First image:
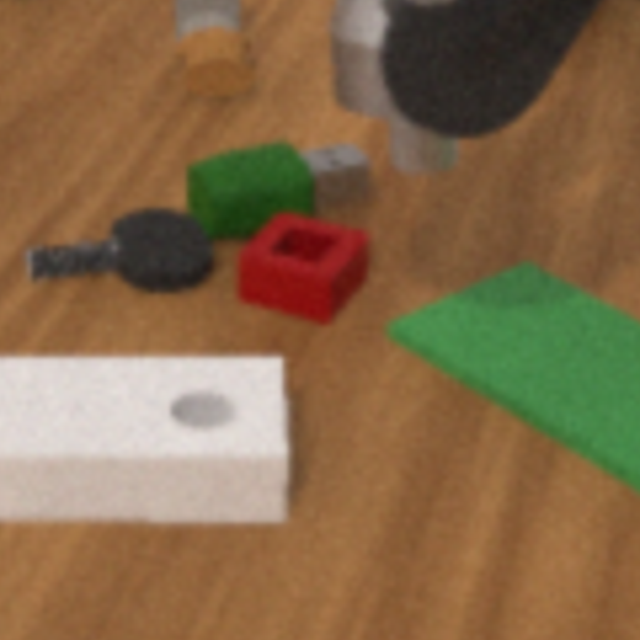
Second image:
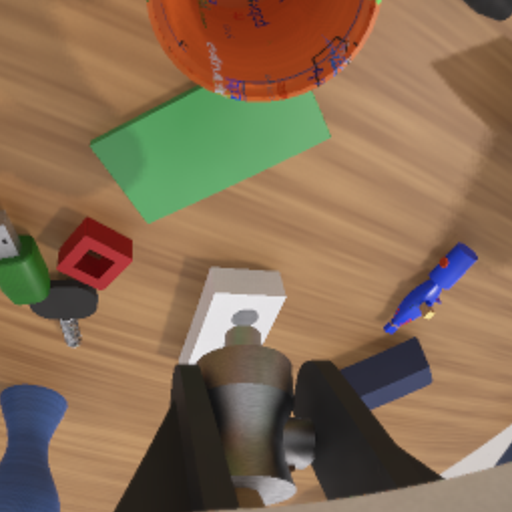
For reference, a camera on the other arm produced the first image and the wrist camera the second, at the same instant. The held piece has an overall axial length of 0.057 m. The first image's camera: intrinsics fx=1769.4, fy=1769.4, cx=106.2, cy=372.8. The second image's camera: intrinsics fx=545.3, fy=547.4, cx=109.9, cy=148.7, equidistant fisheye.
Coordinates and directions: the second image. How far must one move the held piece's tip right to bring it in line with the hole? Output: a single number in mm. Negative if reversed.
1.4
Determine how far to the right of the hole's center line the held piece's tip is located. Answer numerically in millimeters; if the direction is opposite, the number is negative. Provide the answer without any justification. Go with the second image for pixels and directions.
-1.4
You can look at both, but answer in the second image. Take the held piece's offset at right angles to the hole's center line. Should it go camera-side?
No.
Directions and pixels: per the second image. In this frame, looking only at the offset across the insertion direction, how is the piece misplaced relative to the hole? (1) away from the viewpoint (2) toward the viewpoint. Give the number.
2
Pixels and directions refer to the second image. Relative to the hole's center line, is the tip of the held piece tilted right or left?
right
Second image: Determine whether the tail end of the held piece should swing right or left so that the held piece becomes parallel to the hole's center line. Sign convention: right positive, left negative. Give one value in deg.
8
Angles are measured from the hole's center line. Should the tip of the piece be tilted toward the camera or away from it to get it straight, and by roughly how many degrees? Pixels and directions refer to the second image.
Away from the camera, 2°
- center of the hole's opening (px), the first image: (203, 410)
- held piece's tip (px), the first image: (424, 162)
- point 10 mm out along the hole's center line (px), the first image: (203, 348)
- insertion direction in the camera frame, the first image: [0.03, 0.83, 0.56]
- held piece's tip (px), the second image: (242, 335)
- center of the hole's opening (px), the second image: (245, 318)
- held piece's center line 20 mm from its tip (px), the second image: (242, 409)
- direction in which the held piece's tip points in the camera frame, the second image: [0.15, -0.60, 0.78]
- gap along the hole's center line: 30.4 mm
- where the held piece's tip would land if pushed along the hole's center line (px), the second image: (226, 248)
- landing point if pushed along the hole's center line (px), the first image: (409, 354)
